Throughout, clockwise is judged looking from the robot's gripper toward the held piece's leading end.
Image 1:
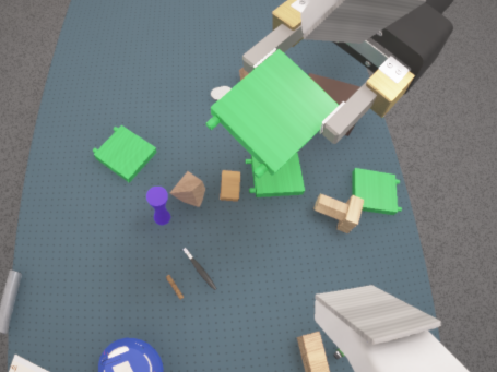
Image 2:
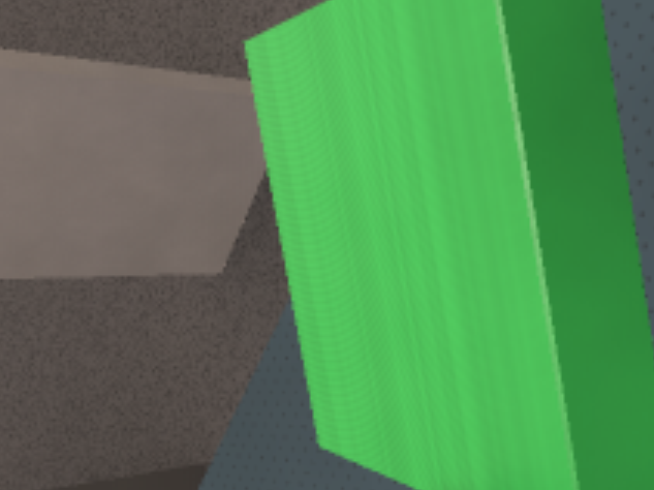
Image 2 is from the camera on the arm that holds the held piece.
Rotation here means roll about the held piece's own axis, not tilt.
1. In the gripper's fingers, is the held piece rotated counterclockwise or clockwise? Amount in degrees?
counterclockwise, 11 deg
